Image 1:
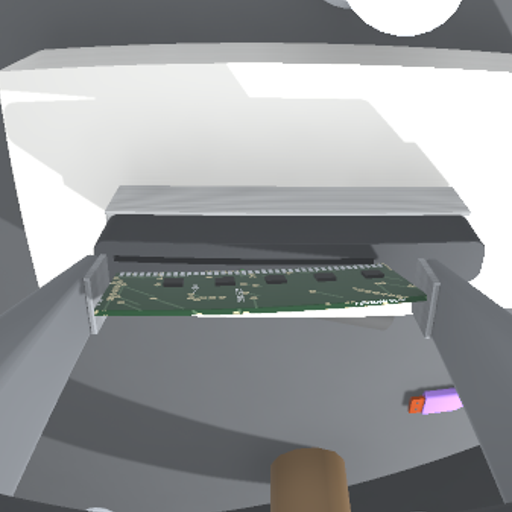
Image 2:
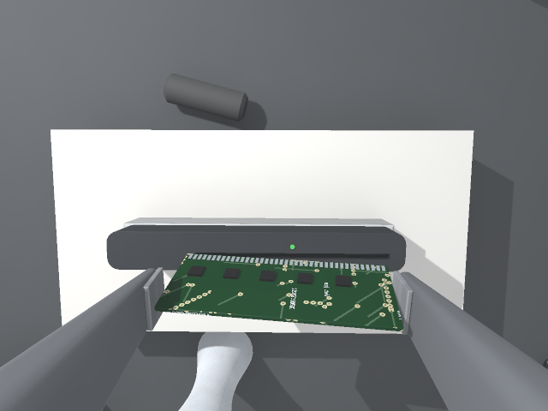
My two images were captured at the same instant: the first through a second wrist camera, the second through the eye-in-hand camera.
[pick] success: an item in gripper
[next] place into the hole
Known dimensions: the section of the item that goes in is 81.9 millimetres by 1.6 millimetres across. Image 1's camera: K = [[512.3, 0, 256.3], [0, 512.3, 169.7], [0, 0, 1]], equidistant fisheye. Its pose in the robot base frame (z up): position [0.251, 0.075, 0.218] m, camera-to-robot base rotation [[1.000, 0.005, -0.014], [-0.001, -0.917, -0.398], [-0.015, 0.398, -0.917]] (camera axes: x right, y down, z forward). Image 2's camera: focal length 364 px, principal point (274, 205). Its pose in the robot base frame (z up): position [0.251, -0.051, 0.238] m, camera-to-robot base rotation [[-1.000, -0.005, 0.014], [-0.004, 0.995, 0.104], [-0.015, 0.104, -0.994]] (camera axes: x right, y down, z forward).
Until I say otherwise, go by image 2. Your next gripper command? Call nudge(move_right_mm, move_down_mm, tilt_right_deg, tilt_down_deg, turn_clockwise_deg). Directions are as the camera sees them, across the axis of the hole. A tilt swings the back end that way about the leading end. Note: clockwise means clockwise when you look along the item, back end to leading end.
nudge(3.5, -0.4, 7, -19, 0)
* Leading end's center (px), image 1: (253, 272)
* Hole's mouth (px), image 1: (242, 261)
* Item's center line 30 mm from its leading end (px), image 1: (265, 304)
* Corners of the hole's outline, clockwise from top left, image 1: (116, 255), (370, 258), (369, 264), (117, 261)
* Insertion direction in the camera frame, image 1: [0.02, -0.40, 0.92]
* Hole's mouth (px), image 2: (292, 255)
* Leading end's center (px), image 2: (284, 260)
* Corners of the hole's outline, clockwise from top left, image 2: (198, 252), (387, 253), (386, 259), (198, 258)
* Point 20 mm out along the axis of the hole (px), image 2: (294, 269)
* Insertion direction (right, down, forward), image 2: [0.01, -0.10, 0.99]
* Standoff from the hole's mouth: 6.4 mm
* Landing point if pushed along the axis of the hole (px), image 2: (284, 256)
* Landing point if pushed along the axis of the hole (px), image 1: (253, 260)
